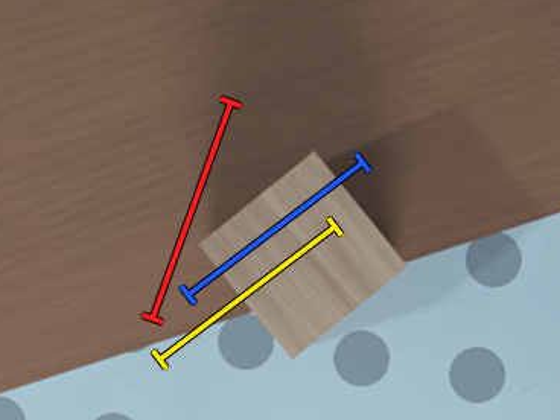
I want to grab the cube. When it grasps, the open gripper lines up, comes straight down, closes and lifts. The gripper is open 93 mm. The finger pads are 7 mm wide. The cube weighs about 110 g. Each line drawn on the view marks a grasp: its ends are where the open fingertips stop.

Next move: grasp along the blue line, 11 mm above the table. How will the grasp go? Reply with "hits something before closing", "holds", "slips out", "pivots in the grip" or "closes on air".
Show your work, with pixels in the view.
Open fingertips: [188, 295] and [362, 162]
Way in: clear.
The fingers overlap it by 46 mm from their tips.
Width at the pads: 57 mm
Once gripped, the pads press on it head-on.
Weight: about 110 g
Center of mass: [303, 257], 17 mm horizontally from the middle of where it's gripped
The pads can hold that.
Answer: holds
